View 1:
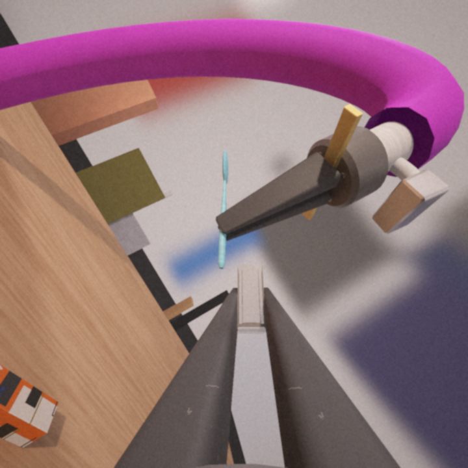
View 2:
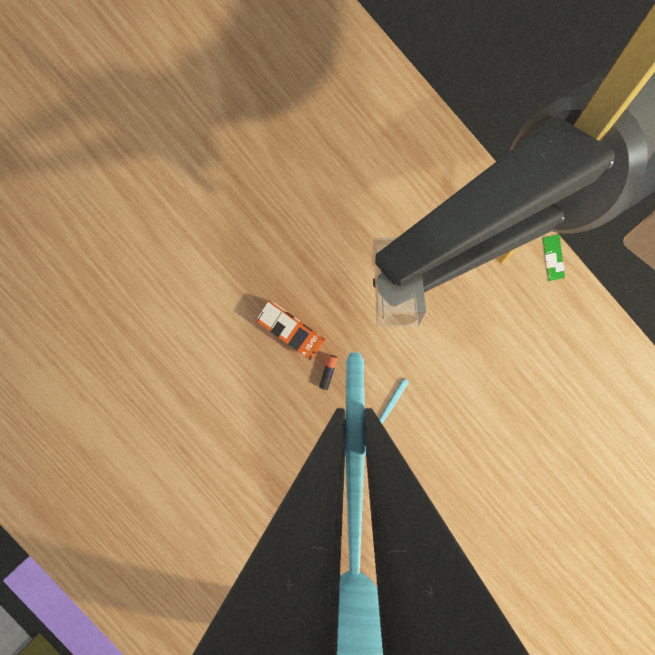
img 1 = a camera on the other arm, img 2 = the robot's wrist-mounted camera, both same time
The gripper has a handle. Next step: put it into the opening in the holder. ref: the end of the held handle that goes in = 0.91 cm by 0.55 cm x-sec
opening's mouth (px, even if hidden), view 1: (250, 269)
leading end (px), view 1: (221, 268)
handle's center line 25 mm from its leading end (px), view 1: (222, 240)
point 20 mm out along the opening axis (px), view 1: (249, 243)
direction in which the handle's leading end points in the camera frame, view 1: [-0.01, 0.88, -0.47]
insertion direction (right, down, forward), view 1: [-0.01, 0.88, -0.47]
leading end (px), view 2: (354, 353)
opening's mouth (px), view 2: (399, 320)
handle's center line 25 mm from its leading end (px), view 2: (354, 402)
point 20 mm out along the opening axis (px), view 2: (402, 362)
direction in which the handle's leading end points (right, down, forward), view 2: [0.04, -0.92, 0.38]
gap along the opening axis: 8.4 mm
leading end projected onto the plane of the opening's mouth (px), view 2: (355, 338)
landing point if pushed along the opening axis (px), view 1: (220, 278)
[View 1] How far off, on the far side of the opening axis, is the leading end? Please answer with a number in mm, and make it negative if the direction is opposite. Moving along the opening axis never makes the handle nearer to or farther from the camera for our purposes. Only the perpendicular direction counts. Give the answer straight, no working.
21.9
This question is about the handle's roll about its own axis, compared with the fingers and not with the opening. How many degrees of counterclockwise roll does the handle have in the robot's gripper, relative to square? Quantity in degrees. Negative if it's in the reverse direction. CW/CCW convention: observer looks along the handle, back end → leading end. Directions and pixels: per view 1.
0
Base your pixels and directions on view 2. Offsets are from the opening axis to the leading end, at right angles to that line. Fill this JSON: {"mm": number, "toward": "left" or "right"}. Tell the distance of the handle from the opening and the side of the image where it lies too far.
{"mm": 21.8, "toward": "left"}
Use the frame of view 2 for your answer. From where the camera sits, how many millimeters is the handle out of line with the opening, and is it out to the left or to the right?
21.8 mm, to the left
